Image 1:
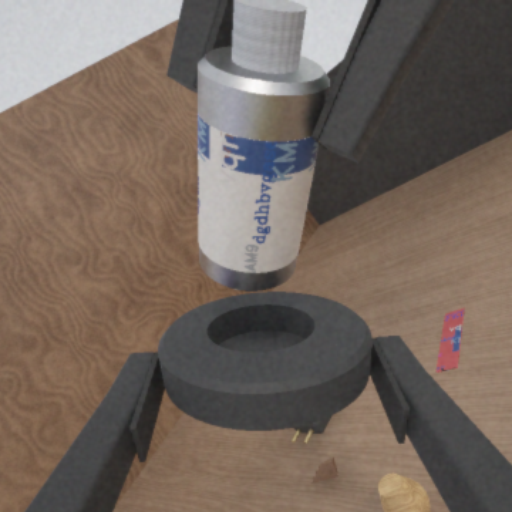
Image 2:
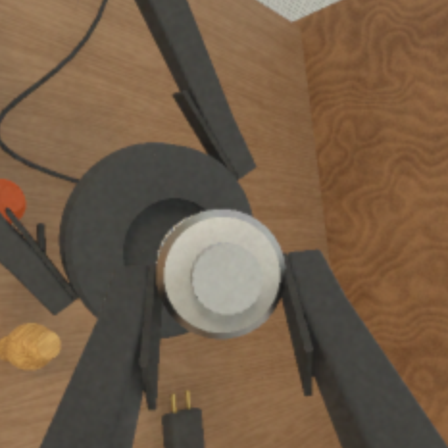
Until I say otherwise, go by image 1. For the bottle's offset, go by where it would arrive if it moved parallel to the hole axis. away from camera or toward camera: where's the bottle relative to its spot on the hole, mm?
away from camera, 1.9 mm

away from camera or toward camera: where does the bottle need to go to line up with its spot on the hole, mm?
toward camera, 1.9 mm

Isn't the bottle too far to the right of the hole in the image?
No

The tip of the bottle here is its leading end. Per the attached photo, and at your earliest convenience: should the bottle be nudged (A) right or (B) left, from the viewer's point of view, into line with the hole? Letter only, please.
A

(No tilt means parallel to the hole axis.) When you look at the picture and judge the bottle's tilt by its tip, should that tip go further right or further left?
The tip should go further right.

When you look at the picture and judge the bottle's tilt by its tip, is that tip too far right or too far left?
The tip is too far left.

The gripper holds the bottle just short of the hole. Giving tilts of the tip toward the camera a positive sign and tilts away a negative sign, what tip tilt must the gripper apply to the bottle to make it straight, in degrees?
+19.1°
